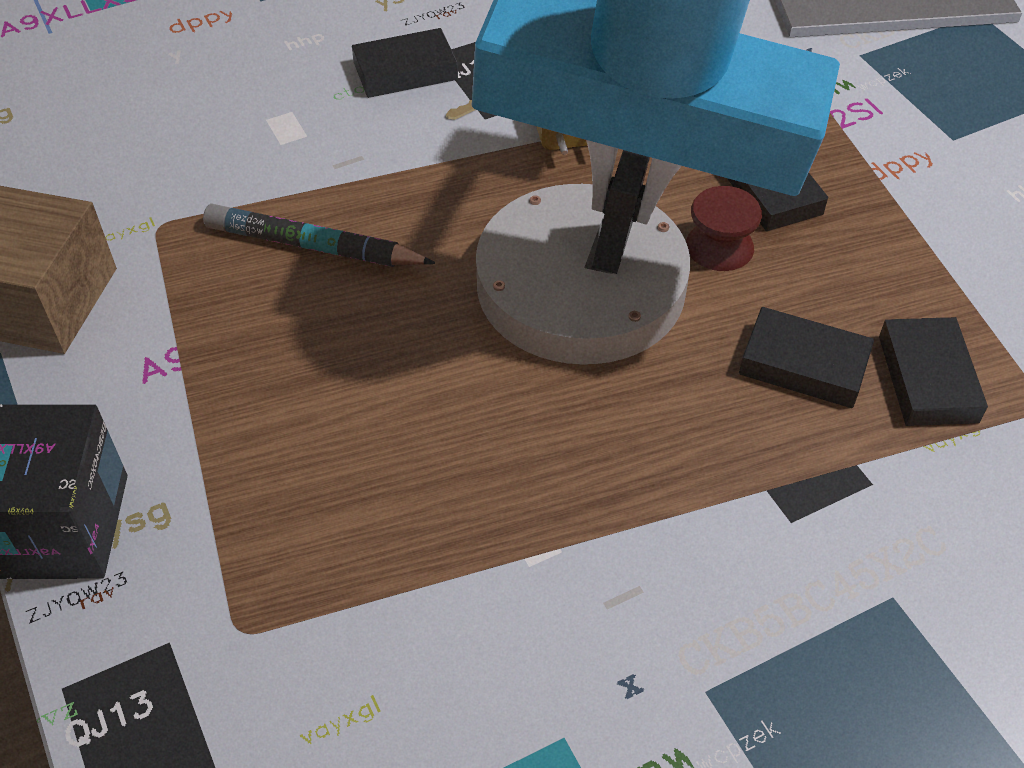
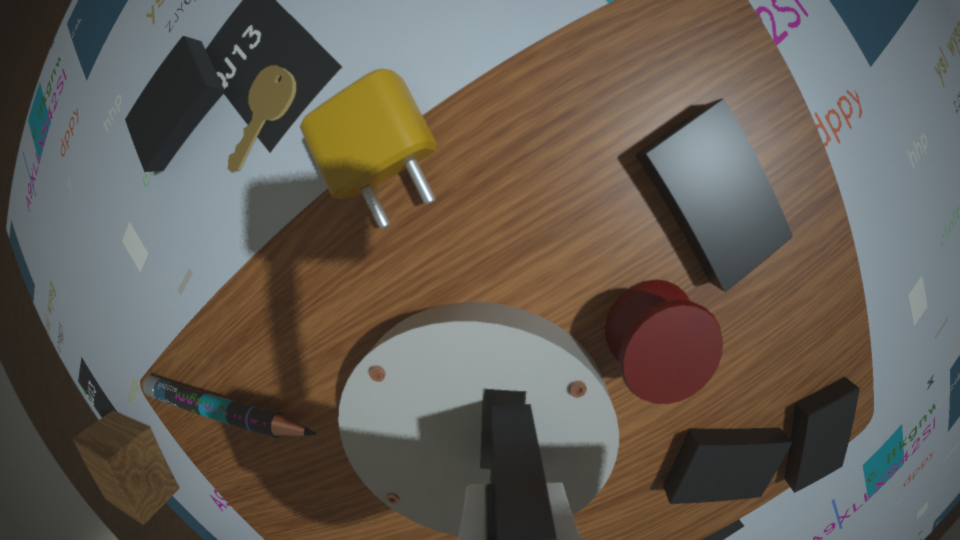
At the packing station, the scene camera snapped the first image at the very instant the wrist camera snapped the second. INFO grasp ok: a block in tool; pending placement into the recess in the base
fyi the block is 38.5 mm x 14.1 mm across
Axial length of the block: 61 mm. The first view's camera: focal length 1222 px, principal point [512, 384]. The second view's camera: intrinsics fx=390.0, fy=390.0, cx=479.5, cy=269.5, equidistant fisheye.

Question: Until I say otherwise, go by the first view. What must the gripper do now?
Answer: Tilt the block's back end 6 degrees left and 2 degrees to the far side, pivoting on its leading end. Shift the block 3 mm left and 3 mm to the far side. Then guide it straight in.
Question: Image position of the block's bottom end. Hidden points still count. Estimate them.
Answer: [612, 246]
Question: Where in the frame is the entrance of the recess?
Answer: [607, 245]
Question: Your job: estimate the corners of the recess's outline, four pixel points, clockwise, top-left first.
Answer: [602, 218], [630, 224], [612, 274], [584, 268]
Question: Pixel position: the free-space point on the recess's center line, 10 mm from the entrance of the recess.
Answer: [608, 232]
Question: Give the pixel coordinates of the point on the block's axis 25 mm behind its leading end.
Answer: [619, 215]
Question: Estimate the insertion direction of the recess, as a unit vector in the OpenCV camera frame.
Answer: [0.00, 0.62, 0.79]
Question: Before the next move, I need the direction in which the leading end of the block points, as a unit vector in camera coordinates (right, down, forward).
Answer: [-0.10, 0.57, 0.81]
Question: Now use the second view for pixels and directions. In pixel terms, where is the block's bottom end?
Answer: [509, 443]
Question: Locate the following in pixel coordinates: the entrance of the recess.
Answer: [501, 433]
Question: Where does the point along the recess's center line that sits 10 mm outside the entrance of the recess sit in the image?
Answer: [500, 449]
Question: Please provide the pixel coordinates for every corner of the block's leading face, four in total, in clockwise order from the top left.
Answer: [493, 405], [528, 404], [522, 475], [491, 476]
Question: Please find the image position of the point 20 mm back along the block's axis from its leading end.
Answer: [512, 479]
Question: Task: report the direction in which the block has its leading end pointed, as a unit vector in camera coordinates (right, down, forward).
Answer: [0.00, -0.26, 0.97]
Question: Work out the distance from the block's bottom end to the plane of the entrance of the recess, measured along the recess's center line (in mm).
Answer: 3
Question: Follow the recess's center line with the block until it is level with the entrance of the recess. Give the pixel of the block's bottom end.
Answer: [509, 438]
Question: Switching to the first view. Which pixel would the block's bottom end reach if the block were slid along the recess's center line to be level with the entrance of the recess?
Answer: [611, 250]
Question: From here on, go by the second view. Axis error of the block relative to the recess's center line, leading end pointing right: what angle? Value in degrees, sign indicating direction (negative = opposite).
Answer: -6
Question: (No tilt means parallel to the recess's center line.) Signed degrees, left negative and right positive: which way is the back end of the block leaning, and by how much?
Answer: +6°
